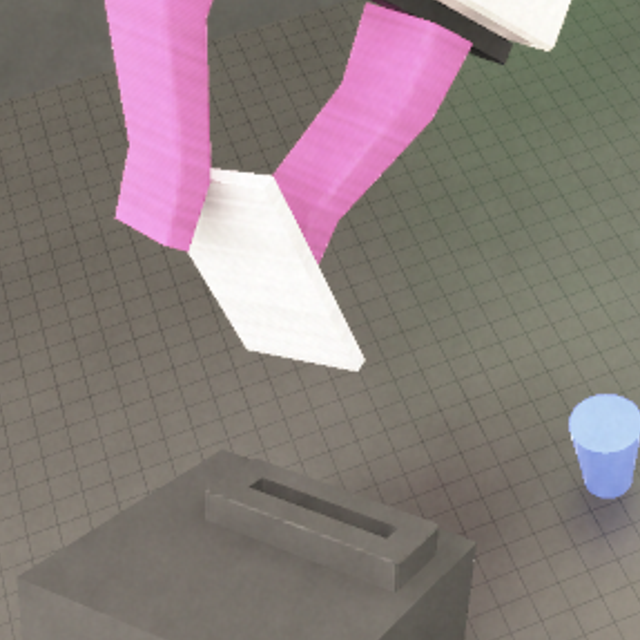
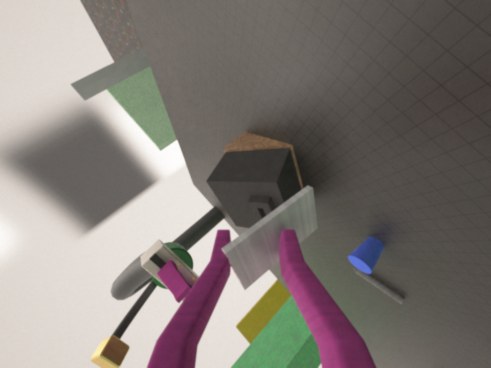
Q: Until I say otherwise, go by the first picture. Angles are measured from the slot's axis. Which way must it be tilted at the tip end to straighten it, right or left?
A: left
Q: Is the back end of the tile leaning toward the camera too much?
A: Yes
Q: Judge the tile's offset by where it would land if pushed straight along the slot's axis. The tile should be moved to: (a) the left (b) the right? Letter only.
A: b
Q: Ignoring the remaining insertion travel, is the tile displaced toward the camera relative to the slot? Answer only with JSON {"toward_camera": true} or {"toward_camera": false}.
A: {"toward_camera": false}
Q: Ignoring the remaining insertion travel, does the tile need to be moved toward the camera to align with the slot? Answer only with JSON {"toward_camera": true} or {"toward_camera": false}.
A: {"toward_camera": true}
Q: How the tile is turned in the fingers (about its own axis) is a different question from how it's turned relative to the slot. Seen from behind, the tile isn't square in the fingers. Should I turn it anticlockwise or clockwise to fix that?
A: clockwise
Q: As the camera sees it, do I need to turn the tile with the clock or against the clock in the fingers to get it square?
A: with
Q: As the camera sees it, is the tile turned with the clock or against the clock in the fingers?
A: against
